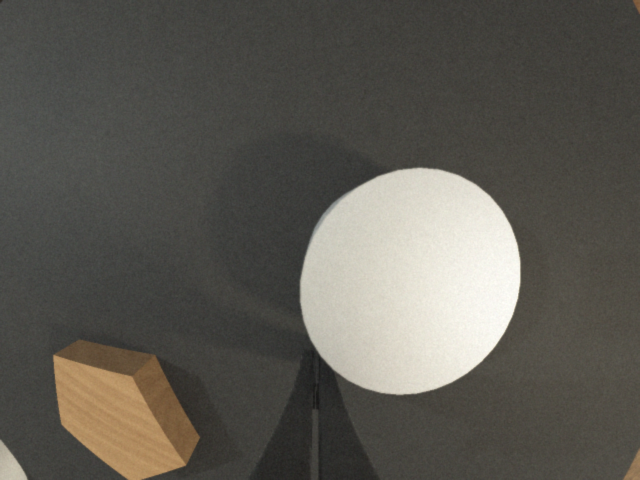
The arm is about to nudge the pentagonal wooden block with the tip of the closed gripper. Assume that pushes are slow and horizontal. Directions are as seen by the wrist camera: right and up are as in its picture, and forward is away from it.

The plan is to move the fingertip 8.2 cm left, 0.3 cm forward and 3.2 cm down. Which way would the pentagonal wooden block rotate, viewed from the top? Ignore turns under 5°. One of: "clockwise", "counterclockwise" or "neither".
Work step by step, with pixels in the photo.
The push goes from (316, 360) to (144, 404).
In the photo, it goes mostly left.
The center of mass is at (118, 414). Projected to the push's height, it's at (122, 409).
The push's line passes through the center of mass.
Pushing left, through the center of mass, slides it with almost no turn.
Answer: neither

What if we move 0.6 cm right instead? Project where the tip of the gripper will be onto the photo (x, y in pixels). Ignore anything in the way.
(332, 360)

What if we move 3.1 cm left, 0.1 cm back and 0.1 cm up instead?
(236, 356)
